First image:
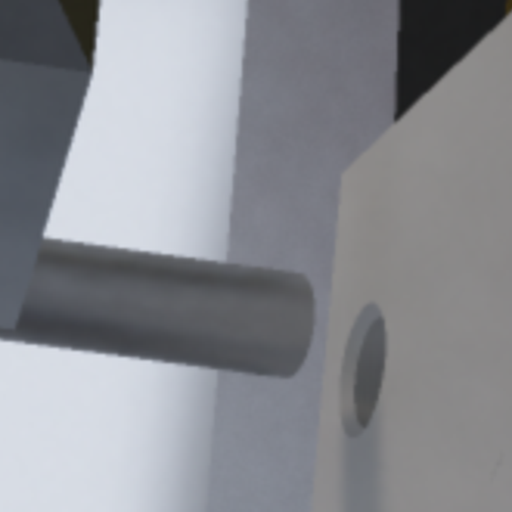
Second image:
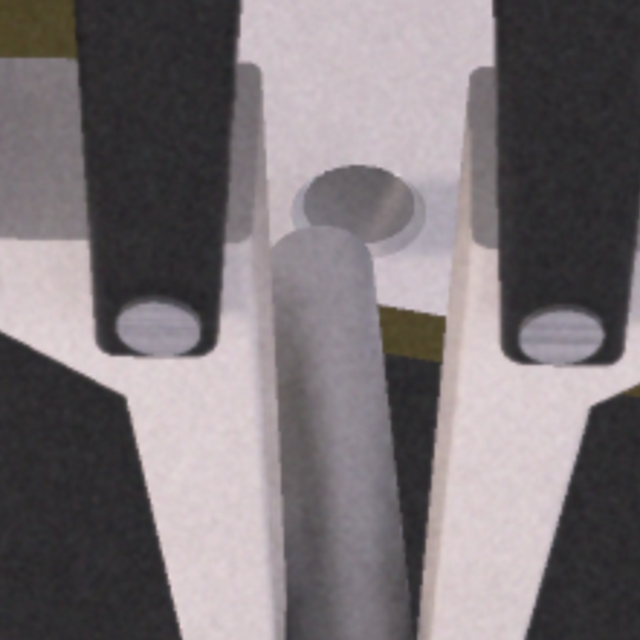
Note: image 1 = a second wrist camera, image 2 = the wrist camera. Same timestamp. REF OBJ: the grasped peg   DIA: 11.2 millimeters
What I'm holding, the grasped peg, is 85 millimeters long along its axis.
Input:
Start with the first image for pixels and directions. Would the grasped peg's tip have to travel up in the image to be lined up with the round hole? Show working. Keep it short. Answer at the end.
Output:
Tip at x=291, y=325, round hole at x=361, y=370
Gap along the axis ≈ 7.2 mm
Pushed straight in, it lands at x=361, y=336
Its miss has a component of 33.1 px up in the image
Scale that way ≈ 9.59 px/mm
Offset = 33.1 / 9.59 = 3.5 mm
So: no
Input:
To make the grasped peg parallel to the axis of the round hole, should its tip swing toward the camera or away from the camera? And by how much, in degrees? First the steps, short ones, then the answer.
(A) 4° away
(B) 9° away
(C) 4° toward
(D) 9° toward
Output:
If it were straight, the grasped peg would be seen about 76° from end-on
It's seen about 67° from end-on
Its rear end leans 76 - 67 = 9° toward the camera, so its tip points away from the camera
So: D
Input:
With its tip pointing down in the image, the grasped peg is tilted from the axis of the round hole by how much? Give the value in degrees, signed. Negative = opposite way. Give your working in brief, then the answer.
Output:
Tip at x=291, y=325
20 mm back along its center line: x=106, y=300
If it were straight, that would be at x=101, y=295
The difference has a component of 4.3 px down in the image
At about 9.49 px/mm, that's 4.3 / 9.49 = 0.5 mm
Its rear end leans asin(0.5 / 20) = 1° that way, so its tip points up in the image
So: -1
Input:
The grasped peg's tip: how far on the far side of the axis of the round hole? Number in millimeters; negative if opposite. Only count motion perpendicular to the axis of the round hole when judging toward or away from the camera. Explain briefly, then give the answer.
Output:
The first image: tip at x=291, y=325, round hole at x=361, y=370
The second image: tip at x=318, y=268, round hole at x=358, y=214
Let g be the gap along the axis, d the offset away from the first image's camera, and s the offset downward in the first image
s ≈ -3.5 mm
In the first image it looks 7.5 mm out along the axis: 0.96 g + 0.29 d = 7.5
In the second image it looks -4.0 mm across the axis (right is positive): -0.46 d + 0.89 s = -4.0
Solving: g = 7.2 mm, d = 1.9 mm
So: +1.9
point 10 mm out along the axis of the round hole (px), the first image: x=264, y=354
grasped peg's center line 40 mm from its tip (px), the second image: x=344, y=575
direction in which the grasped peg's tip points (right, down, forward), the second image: [-0.06, -0.82, 0.57]
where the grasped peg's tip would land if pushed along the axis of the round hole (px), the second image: x=320, y=214
